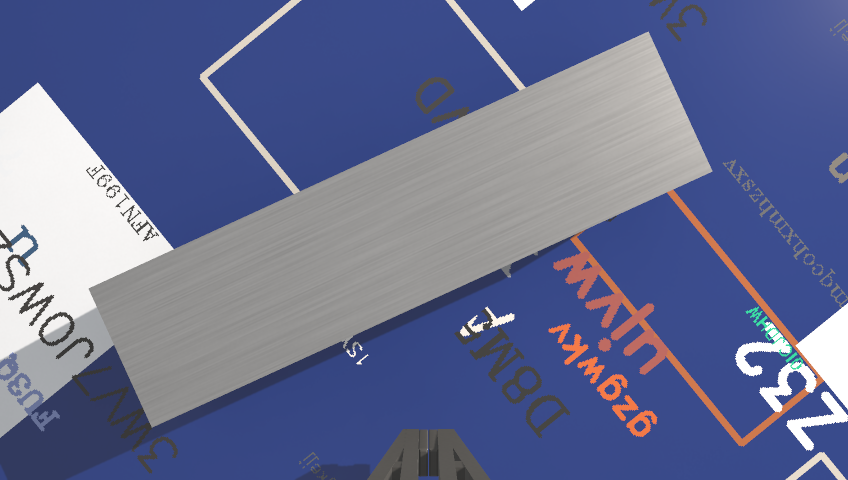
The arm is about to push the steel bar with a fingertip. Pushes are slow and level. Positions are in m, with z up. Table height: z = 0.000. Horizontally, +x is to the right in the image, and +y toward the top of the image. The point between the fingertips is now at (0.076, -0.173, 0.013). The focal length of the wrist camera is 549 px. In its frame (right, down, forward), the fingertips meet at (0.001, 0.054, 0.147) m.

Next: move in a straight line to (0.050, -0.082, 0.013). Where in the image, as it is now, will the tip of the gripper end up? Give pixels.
(328, 101)

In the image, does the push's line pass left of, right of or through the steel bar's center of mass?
Left of it

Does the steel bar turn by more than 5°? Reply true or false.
true
